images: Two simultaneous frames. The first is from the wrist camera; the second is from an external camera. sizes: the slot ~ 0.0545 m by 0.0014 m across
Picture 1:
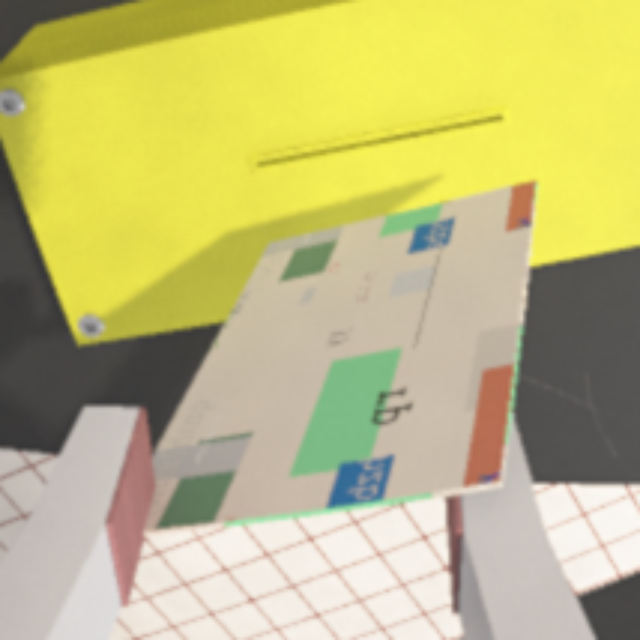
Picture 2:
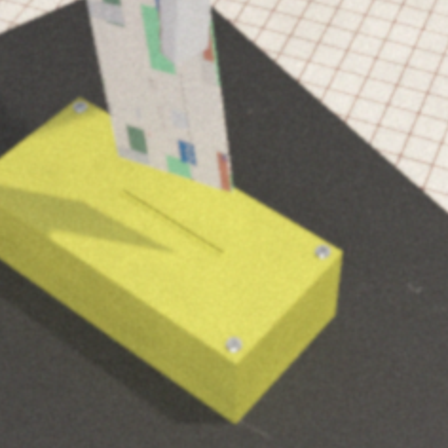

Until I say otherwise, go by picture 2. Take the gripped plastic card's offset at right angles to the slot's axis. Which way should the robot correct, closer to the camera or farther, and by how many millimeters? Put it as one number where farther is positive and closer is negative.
+4.0 mm
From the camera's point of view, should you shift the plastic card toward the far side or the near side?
The far side
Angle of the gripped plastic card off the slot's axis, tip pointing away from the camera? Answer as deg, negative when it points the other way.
-8
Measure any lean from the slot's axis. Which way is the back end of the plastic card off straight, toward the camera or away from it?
Away from the camera, by 8°.
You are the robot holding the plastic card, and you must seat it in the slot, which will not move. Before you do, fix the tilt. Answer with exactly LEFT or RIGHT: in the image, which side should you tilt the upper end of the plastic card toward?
RIGHT
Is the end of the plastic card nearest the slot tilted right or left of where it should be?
right
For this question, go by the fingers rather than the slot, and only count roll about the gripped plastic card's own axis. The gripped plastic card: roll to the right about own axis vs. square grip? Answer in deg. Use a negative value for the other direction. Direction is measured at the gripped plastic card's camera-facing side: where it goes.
19
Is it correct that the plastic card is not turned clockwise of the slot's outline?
Yes
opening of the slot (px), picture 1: (378, 141)
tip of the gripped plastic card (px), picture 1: (399, 214)
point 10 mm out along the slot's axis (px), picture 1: (378, 160)
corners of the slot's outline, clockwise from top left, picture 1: (259, 161), (498, 115), (499, 121), (261, 167)
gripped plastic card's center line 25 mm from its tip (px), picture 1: (376, 279)
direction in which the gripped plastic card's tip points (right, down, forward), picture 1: [0.17, -0.39, 0.90]
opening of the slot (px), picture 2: (172, 220)
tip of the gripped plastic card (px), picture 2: (174, 173)
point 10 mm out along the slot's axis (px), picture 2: (171, 204)
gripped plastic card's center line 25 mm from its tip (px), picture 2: (165, 123)
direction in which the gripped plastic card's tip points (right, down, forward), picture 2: [0.12, 0.79, 0.60]
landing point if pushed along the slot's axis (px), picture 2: (176, 227)
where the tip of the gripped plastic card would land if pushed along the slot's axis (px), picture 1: (397, 145)
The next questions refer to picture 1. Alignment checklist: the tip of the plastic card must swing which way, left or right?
left
